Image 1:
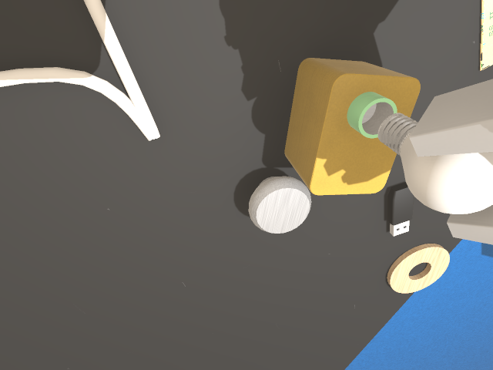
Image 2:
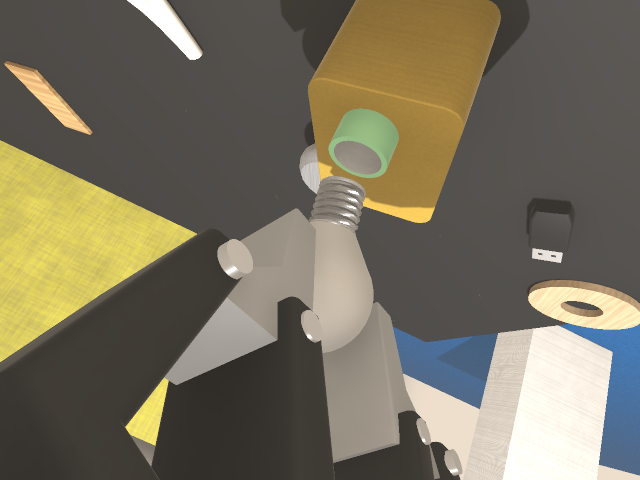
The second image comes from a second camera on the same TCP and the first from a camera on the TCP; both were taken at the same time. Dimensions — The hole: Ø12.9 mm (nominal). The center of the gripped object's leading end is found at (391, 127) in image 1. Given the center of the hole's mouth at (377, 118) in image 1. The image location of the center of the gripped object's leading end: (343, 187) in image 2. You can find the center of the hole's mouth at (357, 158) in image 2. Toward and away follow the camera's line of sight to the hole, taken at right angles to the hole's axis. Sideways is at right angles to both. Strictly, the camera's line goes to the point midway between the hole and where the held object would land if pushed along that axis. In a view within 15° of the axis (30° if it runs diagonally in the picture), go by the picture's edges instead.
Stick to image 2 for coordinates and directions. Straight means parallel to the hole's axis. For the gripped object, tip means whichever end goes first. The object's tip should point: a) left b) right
b
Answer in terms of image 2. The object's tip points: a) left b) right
a
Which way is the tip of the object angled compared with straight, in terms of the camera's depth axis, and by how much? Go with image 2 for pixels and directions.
Toward the camera, 3.4°
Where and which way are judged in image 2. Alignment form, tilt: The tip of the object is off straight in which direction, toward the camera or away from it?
The tip is off straight by 3.4° toward the camera.
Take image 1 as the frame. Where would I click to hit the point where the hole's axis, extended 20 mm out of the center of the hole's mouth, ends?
(412, 138)
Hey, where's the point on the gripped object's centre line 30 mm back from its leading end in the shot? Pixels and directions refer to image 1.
(462, 174)
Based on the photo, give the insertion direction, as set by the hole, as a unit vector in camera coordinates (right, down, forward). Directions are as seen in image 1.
[-0.20, -0.51, 0.84]
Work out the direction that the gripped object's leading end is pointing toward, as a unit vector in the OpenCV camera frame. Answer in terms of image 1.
[-0.32, -0.58, 0.75]
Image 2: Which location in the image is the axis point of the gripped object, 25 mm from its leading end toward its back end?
(317, 283)
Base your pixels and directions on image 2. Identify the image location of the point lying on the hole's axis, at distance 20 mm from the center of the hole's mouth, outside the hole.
(327, 224)
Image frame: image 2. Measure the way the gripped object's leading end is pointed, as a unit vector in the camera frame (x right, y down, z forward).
[0.25, -0.92, 0.30]
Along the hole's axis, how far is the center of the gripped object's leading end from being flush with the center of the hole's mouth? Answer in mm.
9.1 mm
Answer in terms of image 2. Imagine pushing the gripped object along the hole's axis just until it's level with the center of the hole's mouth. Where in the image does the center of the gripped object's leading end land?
(356, 158)
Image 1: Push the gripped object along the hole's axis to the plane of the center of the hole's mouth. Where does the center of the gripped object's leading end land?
(377, 119)
